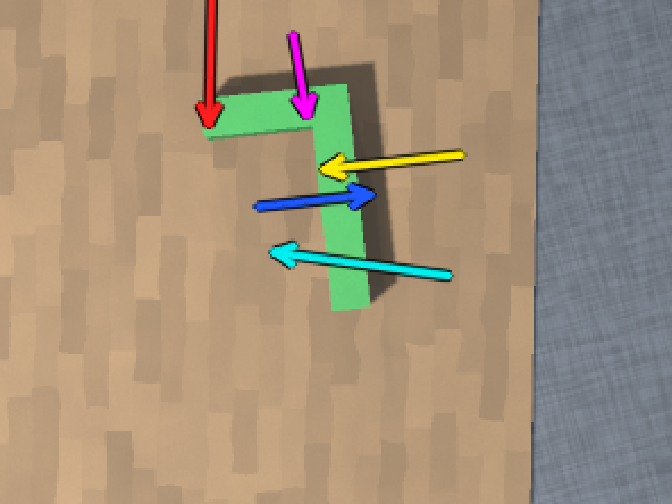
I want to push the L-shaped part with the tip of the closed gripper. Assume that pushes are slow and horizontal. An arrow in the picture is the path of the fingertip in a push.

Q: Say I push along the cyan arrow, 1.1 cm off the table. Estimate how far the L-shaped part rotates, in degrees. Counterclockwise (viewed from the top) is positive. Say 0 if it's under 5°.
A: -41
